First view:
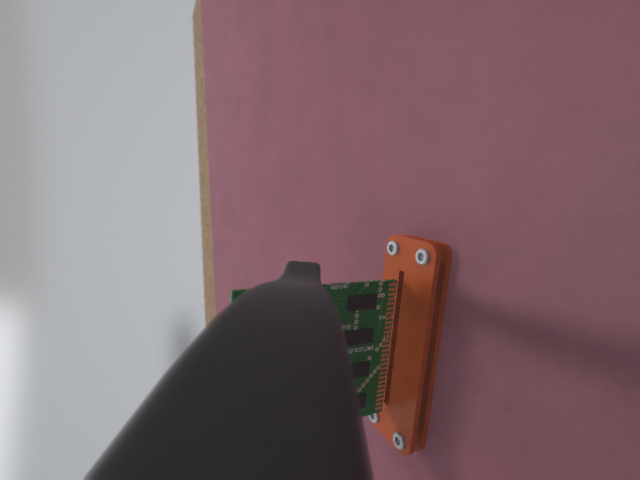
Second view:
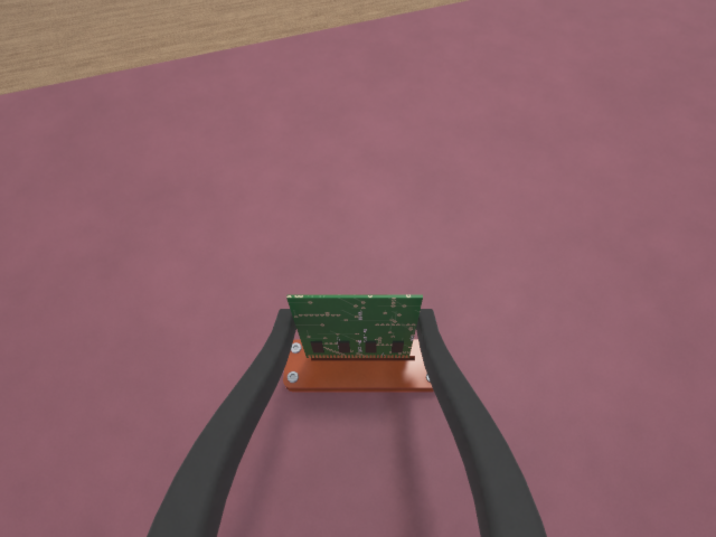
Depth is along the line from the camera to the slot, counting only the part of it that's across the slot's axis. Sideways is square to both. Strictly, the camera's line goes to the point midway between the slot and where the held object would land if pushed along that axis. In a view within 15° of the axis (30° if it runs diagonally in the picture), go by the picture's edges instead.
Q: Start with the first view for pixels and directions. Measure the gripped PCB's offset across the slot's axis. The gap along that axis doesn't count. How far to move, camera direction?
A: 1.5 mm toward the camera.

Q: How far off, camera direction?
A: 1.5 mm too far from the camera.

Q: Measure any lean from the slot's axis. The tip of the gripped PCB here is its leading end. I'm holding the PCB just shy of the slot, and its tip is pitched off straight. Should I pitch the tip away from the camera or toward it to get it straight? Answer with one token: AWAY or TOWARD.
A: AWAY

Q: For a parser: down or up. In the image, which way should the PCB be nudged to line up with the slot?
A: up

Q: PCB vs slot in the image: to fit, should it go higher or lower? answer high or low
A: high
